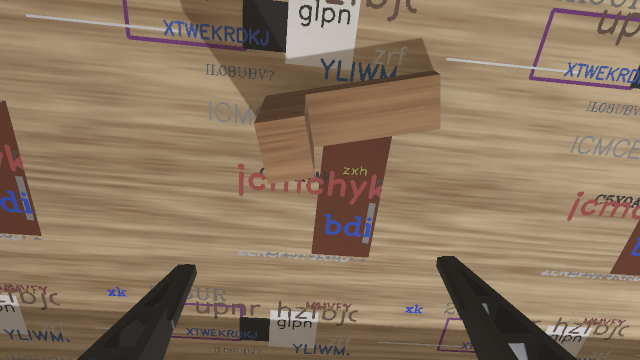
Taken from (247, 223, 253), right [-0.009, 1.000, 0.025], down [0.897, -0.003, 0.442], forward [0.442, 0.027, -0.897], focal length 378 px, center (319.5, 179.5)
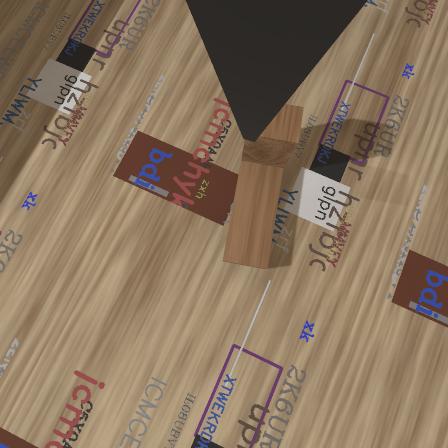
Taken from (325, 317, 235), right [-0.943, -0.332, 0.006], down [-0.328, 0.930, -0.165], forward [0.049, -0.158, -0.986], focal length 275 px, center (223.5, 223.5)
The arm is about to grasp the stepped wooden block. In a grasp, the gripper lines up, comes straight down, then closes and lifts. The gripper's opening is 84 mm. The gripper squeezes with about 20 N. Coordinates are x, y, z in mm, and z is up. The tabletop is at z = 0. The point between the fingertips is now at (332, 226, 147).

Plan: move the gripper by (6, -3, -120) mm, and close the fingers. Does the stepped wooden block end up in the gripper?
Yes.
